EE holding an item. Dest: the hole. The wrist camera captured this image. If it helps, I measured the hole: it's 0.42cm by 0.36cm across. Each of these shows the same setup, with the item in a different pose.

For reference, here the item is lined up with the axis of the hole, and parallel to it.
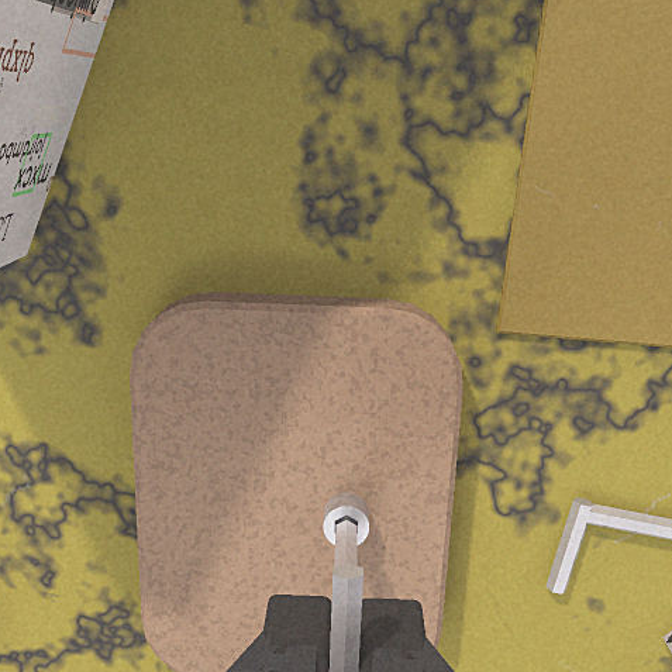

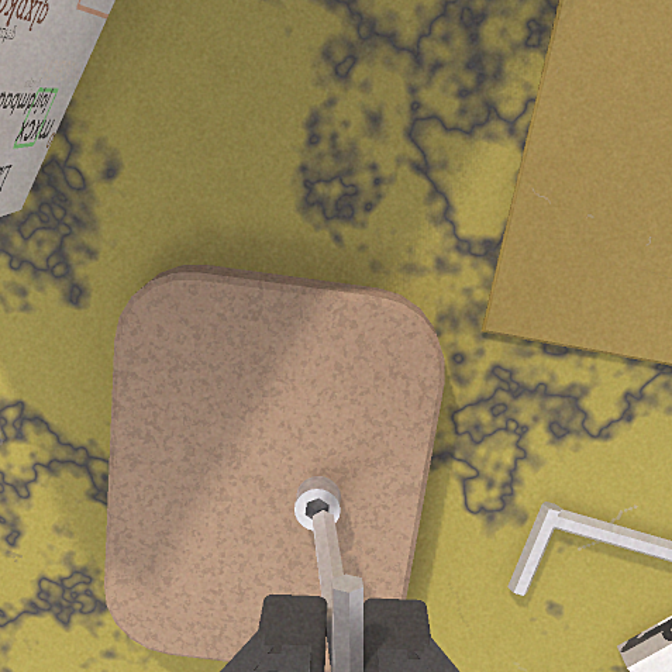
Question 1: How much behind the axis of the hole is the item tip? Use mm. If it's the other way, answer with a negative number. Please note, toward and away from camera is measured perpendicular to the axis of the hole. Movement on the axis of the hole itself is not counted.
0.2

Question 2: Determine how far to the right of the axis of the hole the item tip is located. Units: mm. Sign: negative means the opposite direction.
1.0

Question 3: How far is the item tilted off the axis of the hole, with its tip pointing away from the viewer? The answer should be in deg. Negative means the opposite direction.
-3

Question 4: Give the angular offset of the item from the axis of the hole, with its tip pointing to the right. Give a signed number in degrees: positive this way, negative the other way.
-6
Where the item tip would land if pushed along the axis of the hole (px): [323, 511]

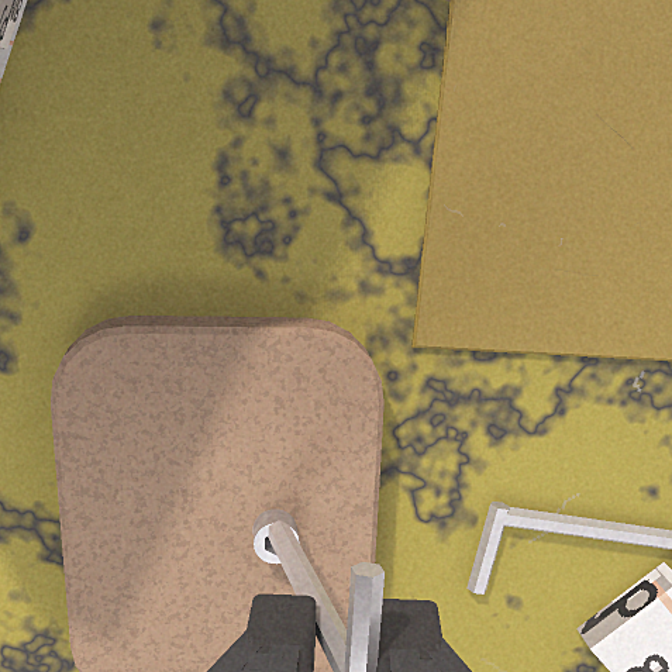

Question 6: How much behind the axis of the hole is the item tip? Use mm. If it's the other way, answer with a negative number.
-3.8

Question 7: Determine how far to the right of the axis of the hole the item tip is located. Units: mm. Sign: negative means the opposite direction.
0.5

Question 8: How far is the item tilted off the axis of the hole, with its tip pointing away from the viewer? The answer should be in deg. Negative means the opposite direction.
-1

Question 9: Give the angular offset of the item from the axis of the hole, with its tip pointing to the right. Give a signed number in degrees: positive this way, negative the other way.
-9
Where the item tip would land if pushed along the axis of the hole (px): [277, 521]

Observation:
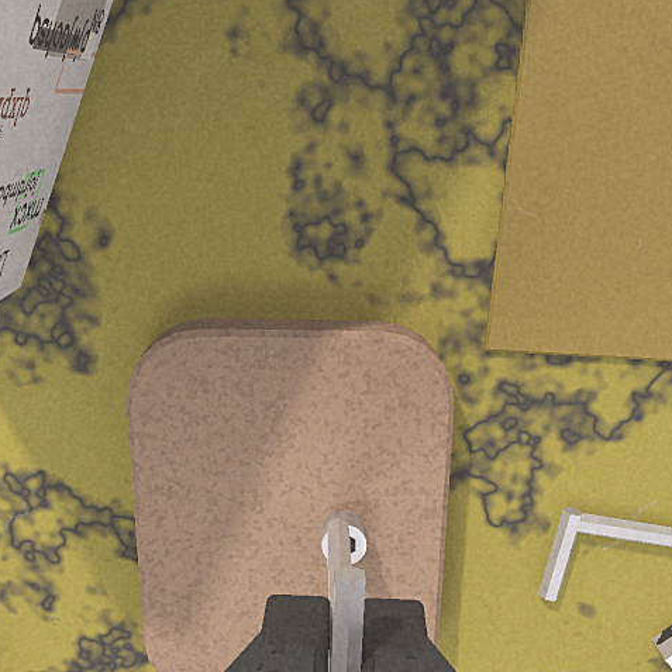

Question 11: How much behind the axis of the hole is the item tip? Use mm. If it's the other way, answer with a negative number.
-4.5

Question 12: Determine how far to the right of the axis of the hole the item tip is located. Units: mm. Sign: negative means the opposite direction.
-0.8

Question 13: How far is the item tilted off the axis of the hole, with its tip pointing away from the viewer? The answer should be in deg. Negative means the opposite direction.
0

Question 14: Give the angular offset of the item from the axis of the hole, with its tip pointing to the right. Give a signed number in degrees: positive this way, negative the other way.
0
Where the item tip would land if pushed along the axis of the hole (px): [337, 519]

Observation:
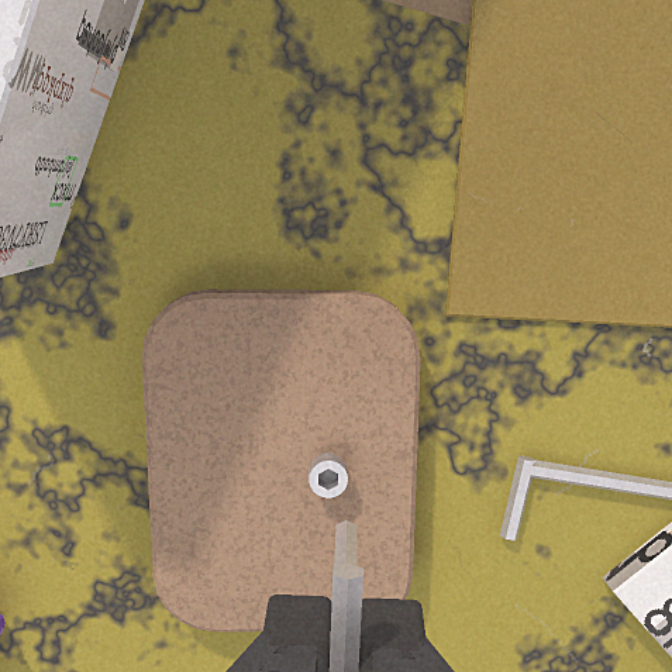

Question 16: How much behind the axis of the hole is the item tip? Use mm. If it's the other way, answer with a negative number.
-0.5

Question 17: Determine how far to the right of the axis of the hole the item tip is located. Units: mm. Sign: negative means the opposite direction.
2.1

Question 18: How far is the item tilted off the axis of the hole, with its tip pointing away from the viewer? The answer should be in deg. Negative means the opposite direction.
-5

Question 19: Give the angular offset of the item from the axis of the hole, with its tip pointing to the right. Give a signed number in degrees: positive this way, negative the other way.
3
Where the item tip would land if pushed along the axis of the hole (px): [339, 475]
